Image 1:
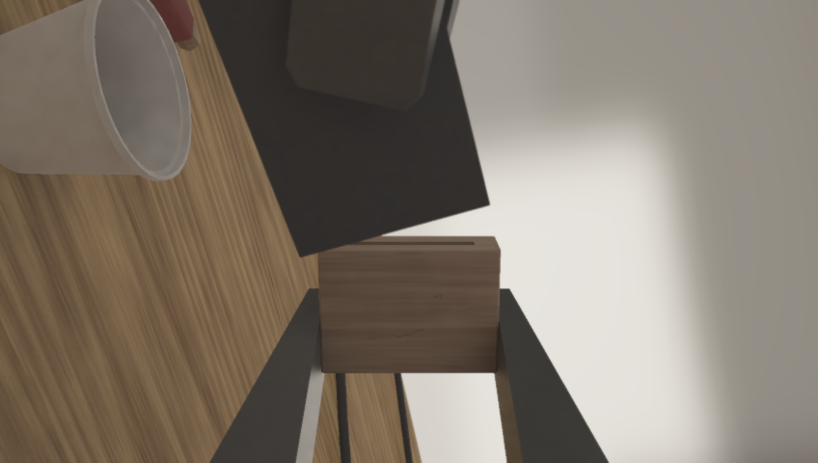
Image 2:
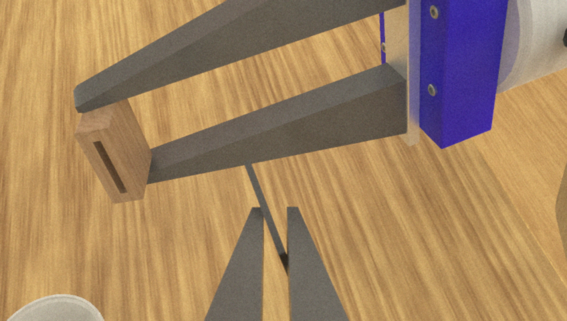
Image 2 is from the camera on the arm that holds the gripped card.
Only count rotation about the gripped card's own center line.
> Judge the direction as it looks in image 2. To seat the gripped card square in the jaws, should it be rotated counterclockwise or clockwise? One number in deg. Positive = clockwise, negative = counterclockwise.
9.3
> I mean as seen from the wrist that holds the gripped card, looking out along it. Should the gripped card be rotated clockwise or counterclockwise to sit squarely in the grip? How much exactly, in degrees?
9.3° clockwise
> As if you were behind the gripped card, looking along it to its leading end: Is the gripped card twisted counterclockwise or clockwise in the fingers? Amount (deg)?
9.3° counterclockwise
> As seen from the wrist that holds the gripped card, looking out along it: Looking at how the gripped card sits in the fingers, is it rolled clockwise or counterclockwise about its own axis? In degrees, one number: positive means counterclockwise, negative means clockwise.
9.3
